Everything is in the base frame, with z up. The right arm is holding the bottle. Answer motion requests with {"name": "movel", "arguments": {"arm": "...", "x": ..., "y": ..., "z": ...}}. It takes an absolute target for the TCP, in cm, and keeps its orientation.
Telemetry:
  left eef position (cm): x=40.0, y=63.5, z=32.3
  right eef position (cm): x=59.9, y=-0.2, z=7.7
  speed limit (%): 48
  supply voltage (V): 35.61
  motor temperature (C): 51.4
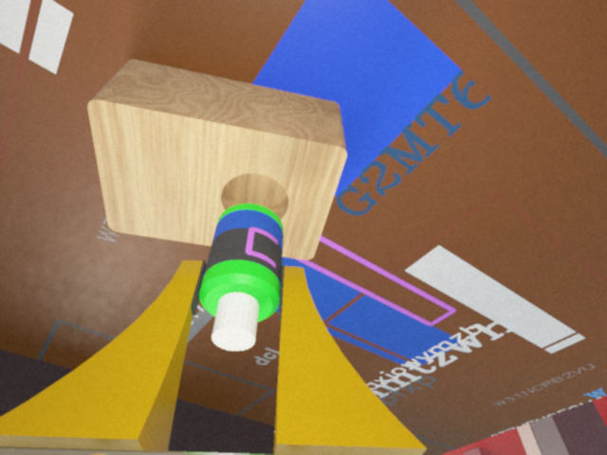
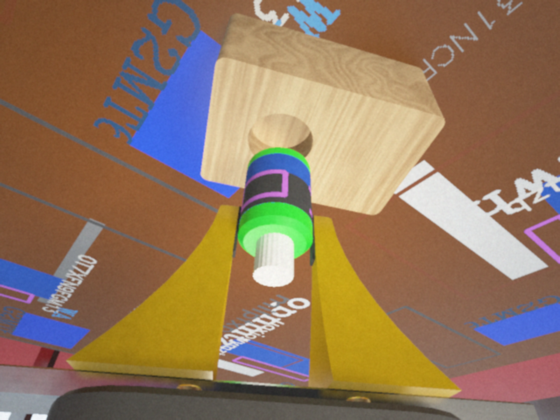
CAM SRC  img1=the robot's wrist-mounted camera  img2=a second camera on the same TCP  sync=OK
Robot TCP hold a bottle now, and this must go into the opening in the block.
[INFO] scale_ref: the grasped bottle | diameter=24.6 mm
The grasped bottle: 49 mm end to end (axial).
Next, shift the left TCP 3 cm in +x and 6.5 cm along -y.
{"name": "movel", "arguments": {"arm": "left", "x": 43.0, "y": 57.0, "z": 32.3}}
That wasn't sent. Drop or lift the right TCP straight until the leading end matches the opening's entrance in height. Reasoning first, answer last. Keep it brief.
Now at x=59.9, y=-0.2, z=7.7
Move by x=0.0, y=0.0, z=-1.6
x: 59.9 + 0.0 = 59.9
y: -0.2 + 0.0 = -0.2
z: 7.7 - 1.6 = 6.1
Answer: {"name": "movel", "arguments": {"arm": "right", "x": 59.9, "y": -0.2, "z": 6.1}}
